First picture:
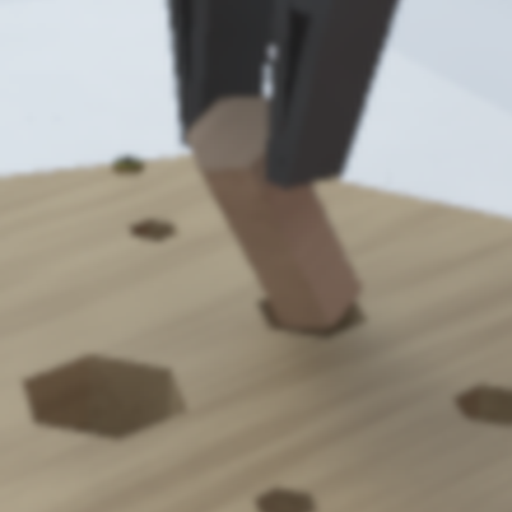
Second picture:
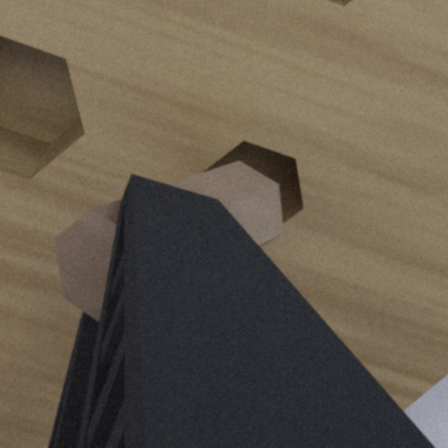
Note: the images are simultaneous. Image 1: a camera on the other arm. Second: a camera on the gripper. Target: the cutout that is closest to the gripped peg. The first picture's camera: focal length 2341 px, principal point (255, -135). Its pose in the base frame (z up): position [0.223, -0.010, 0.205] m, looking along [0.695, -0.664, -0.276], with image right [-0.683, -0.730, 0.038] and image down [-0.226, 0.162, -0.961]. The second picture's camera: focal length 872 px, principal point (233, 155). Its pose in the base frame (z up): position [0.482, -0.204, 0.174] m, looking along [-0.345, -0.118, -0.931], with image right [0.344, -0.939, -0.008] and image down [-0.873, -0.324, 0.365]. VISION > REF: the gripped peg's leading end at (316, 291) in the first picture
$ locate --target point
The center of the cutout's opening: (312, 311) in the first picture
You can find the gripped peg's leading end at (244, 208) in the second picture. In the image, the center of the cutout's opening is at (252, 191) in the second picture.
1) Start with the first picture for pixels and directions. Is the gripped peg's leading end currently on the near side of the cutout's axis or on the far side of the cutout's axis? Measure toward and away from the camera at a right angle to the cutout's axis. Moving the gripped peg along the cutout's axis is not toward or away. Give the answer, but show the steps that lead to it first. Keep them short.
The first picture: tip at (316, 291), cutout at (312, 311)
The second picture: tip at (244, 208), cutout at (252, 191)
Let g be the gap along the axis, d the offset away from the first picture's camera, and s the offset to the right in the first picture
s ≈ 0.5 mm
In the first picture it looks 2.7 mm out along the axis: 0.89 g + 0.45 d = 2.7
In the second picture it looks -1.3 mm across the axis (right is positive): 0.93 d + 0.38 s = -1.3
Solving: g = 3.8 mm, d = -1.6 mm
Answer: Near side
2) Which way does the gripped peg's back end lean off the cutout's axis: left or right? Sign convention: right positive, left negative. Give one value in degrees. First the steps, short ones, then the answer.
Tip at (316, 291)
30 mm back along its center line: (243, 150)
If it were straight, that would be at (326, 91)
The difference has a component of 78.8 px left
At about 7.45 px/mm, that's 78.8 / 7.45 = 10.6 mm
Its back end leans asin(10.6 / 30) = 21° that way, so its tip points right
Answer: -21
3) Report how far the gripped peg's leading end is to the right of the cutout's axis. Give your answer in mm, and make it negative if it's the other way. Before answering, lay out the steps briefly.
Tip at (316, 291), cutout at (312, 311)
Gap along the axis ≈ 3.9 mm
Pushed straight in, it lands at (315, 316)
Its miss has a component of 3.3 px right
Scale that way ≈ 7.12 px/mm
Offset = 3.3 / 7.12 = 0.5 mm
Answer: 0.5
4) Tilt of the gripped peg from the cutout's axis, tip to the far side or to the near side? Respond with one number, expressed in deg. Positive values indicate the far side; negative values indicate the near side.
24
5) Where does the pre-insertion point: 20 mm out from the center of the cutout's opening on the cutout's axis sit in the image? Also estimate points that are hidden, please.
(318, 180)
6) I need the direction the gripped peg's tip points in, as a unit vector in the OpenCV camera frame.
[0.34, 0.73, 0.59]
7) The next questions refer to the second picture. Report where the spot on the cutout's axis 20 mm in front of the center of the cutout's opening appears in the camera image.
(254, 253)
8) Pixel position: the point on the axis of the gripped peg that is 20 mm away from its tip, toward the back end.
(166, 241)
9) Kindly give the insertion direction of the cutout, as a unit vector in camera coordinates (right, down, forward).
[0.01, -0.36, 0.93]
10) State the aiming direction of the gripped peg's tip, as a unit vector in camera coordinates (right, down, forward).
[0.50, -0.16, 0.85]
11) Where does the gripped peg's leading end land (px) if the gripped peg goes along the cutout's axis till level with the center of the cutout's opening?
(244, 197)
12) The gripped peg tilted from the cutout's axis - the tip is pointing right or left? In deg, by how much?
Right, 30 deg
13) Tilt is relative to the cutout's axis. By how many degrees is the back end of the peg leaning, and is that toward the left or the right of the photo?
30°, toward the left.
